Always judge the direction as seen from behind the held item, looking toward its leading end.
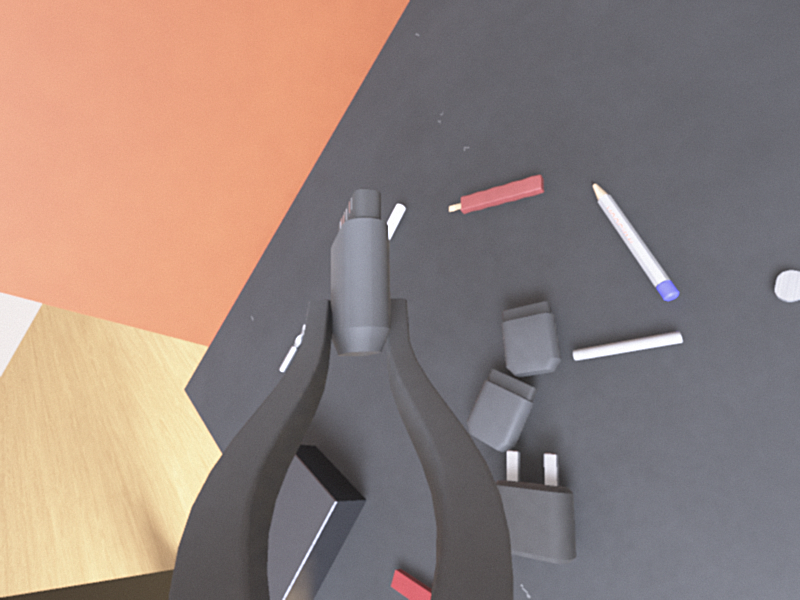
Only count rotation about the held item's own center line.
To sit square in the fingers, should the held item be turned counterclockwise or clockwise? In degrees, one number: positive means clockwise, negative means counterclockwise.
-15
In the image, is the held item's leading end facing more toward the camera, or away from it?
away
